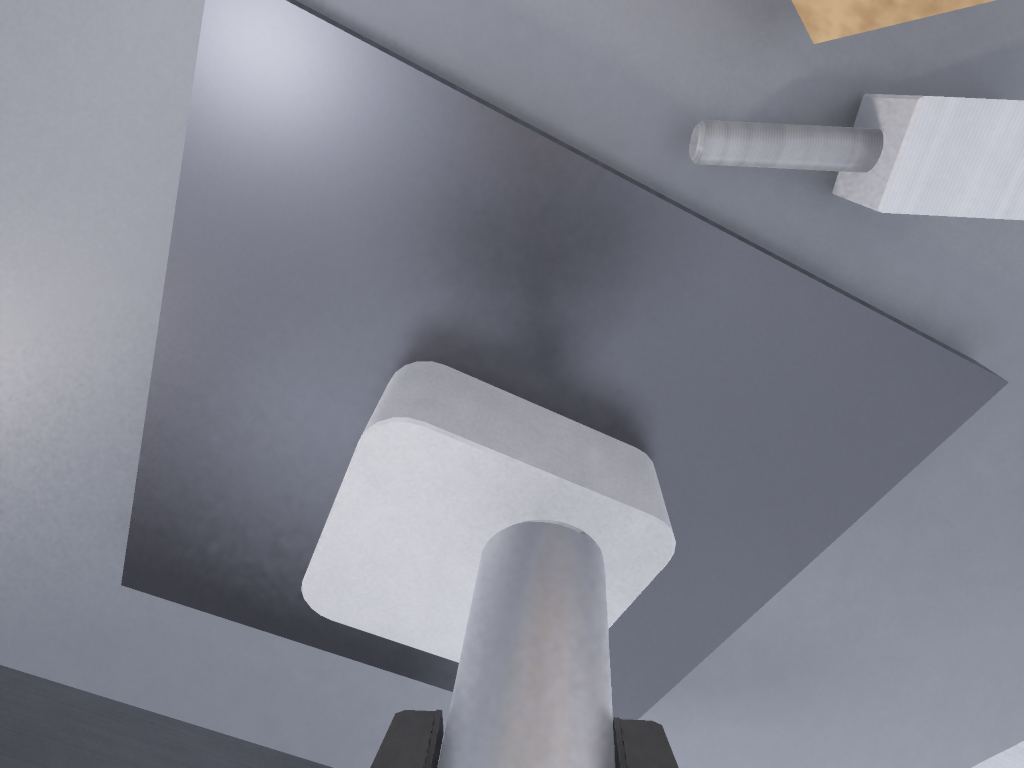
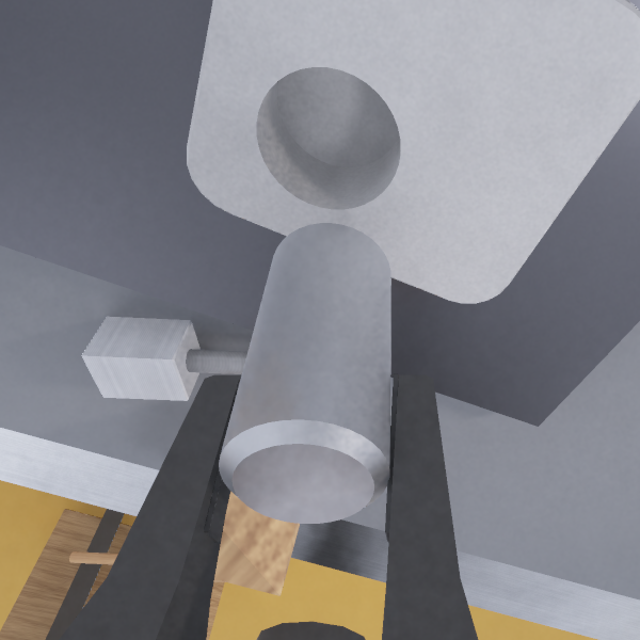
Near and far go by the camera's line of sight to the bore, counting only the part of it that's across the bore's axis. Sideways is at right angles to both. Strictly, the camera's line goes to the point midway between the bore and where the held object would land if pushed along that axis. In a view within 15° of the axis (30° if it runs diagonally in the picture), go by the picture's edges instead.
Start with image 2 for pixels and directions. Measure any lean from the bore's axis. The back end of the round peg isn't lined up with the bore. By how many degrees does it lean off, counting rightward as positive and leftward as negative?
+3°

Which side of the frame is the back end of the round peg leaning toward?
Right

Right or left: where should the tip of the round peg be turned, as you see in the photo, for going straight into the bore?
right

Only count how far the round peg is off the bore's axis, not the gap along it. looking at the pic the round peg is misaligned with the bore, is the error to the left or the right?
to the right

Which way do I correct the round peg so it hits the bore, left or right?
left

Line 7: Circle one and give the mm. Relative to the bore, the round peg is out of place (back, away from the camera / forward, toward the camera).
Back, away from the camera, 15.5 mm
